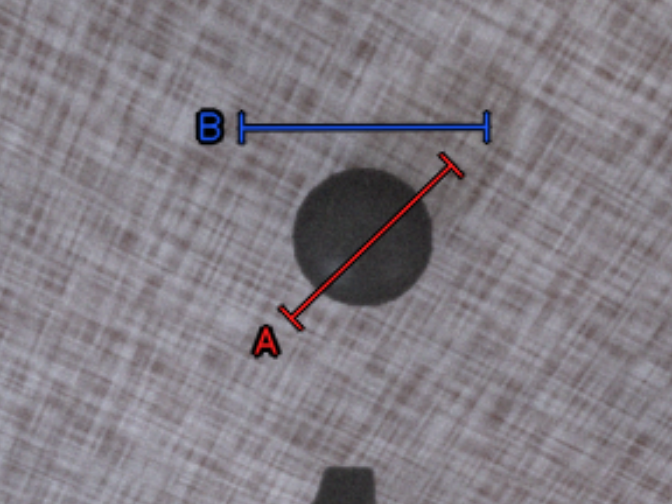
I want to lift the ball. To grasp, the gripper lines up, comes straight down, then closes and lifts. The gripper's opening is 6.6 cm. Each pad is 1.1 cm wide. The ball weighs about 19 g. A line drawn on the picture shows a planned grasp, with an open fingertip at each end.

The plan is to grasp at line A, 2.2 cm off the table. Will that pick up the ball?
Yes
